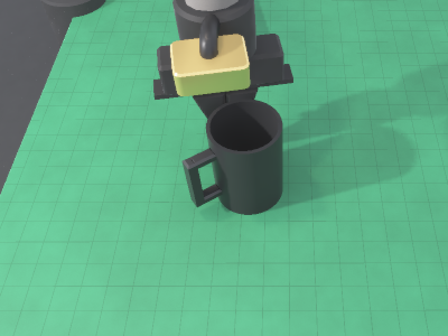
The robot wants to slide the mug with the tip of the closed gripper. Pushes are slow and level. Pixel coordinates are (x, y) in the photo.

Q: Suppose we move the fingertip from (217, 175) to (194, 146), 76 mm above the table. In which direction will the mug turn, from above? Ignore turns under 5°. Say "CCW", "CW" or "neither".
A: CW
